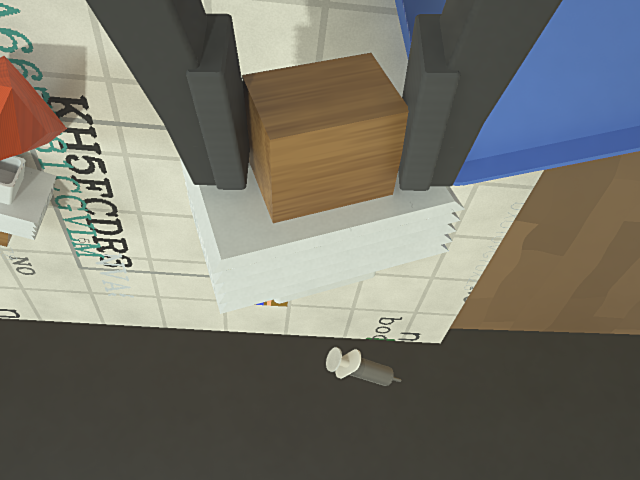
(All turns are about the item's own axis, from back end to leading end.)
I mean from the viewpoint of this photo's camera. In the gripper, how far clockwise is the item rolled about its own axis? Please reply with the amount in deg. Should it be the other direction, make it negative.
-20
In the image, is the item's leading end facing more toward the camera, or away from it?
away
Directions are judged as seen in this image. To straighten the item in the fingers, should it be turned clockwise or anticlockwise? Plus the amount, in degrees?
clockwise, 20 deg
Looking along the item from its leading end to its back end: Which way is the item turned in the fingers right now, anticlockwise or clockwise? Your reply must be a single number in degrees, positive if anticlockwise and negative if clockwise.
-20
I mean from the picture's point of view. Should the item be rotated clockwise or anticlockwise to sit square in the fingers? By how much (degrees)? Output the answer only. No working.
clockwise, 20 deg
